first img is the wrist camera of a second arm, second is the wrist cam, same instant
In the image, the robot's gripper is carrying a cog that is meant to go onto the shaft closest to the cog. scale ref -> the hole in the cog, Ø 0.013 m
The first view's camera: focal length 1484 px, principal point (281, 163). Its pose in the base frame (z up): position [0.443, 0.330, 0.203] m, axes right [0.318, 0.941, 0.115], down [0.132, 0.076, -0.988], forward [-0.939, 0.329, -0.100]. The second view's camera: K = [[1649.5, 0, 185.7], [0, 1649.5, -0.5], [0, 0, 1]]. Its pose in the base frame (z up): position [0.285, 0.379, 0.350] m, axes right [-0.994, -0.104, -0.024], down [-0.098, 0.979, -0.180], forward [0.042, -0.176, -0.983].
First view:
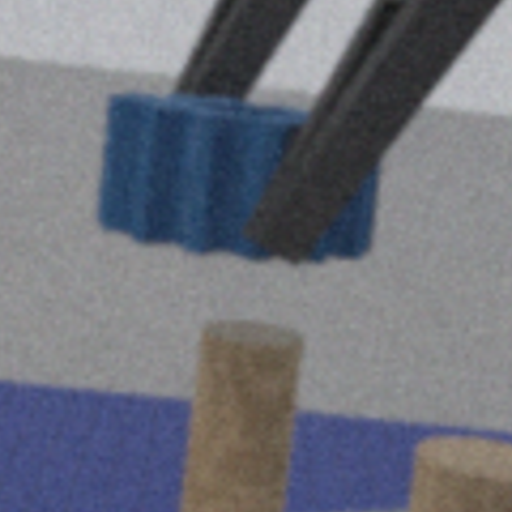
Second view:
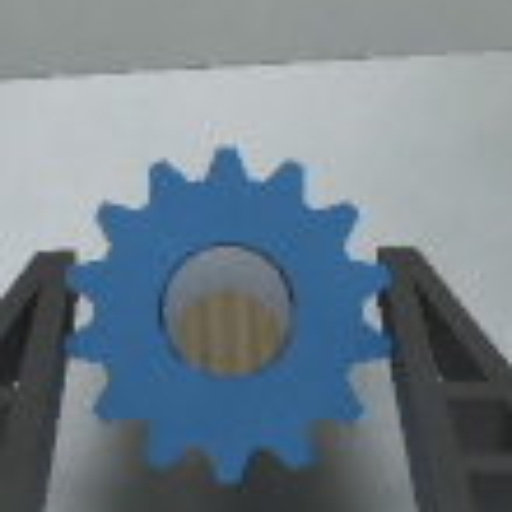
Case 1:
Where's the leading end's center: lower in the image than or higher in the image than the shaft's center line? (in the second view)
Higher
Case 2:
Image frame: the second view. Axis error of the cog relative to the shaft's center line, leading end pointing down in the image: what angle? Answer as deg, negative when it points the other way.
0
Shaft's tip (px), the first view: (253, 332)
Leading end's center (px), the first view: (233, 236)
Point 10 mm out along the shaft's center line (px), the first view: (262, 246)
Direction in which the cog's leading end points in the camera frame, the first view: [-0.11, 0.99, 0.10]
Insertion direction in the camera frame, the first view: [-0.11, 0.99, 0.10]
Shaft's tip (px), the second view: (226, 344)
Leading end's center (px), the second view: (227, 310)
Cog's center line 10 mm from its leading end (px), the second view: (227, 311)
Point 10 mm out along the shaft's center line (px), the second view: (226, 347)
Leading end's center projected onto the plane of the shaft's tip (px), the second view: (227, 310)
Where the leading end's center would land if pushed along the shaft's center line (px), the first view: (222, 331)
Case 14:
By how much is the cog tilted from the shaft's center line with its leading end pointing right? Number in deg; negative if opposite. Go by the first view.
0
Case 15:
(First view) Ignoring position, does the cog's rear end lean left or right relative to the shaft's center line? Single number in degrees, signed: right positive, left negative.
0
